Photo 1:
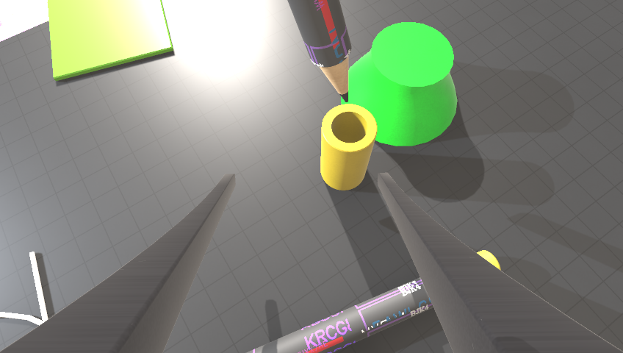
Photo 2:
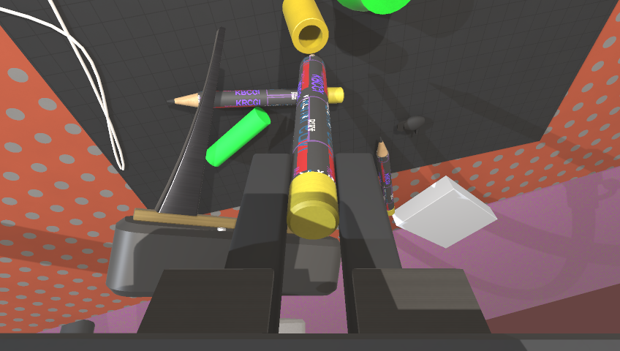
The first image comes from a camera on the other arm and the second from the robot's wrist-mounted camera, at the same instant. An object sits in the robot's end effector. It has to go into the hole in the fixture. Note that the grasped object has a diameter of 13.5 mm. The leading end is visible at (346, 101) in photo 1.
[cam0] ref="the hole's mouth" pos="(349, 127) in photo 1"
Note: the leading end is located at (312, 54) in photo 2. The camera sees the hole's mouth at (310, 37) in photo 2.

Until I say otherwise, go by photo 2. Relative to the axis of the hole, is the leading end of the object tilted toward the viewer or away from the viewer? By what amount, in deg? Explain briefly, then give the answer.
If it were straight, the object would be seen about 32° from end-on
It's seen about 16° from end-on
Its tail end leans 32 - 16 = 16° toward the viewer, so its leading end points away from the viewer
Answer: 16 deg away
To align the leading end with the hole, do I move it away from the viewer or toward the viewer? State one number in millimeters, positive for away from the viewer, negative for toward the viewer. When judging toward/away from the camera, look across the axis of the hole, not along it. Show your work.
Photo 2: leading end at (312, 54), hole at (310, 37)
Photo 1: leading end at (346, 101), hole at (349, 127)
Let g be the gap along the axis, d the offset away from photo 2's camera, and s the offset to the right in photo 2
s ≈ -2.8 mm
In photo 2 it looks 9.2 mm out along the axis: 0.49 g + 0.87 d + 0.01 s = 9.2
In photo 1 it looks 9.2 mm out along the axis: 0.52 g - 0.46 d + 0.72 s = 9.2
Solving: g = 20.7 mm, d = -1.0 mm
Answer: 1.0
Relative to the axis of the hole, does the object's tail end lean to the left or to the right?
Left
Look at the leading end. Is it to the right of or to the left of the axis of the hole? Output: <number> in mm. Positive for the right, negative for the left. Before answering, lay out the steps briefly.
Leading end at (312, 54), hole at (310, 37)
Gap along the axis ≈ 20.8 mm
Pushed straight in, it lands at (305, 37)
Its miss has a component of 4.5 px to the left
Scale that way ≈ 1.62 px/mm
Offset = 4.5 / 1.62 = 2.8 mm
Answer: -2.8
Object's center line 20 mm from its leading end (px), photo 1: (333, 61)
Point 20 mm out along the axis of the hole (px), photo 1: (353, 99)
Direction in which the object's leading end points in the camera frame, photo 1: [0.29, 0.49, 0.82]
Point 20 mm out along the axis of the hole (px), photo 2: (317, 53)
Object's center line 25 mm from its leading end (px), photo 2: (312, 68)
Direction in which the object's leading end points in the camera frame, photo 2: [0.00, -0.58, 0.81]
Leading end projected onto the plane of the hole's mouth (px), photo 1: (343, 129)
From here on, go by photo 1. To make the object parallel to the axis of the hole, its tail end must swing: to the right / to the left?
Right
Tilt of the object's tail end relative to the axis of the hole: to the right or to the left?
Left
